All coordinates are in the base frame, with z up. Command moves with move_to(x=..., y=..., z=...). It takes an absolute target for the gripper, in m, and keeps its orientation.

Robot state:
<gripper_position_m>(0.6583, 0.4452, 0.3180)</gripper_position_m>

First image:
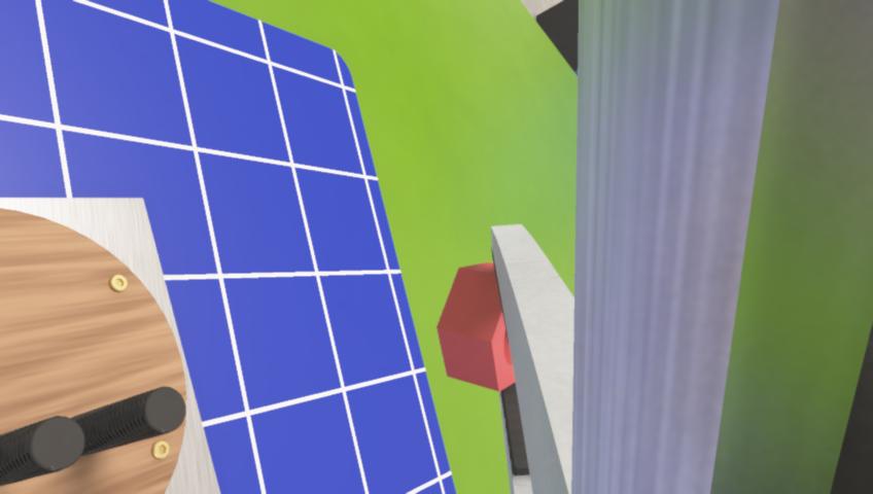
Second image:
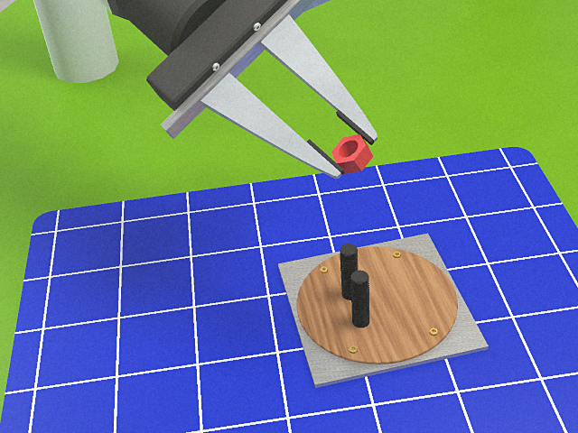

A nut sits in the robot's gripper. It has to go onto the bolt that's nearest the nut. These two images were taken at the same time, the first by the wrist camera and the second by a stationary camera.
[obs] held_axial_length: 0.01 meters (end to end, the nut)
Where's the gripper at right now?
(0.6583, 0.4452, 0.3180)
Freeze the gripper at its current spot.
move_to(x=0.6583, y=0.4452, z=0.3180)
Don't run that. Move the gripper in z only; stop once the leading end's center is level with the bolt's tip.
move_to(x=0.6583, y=0.4452, z=0.2253)
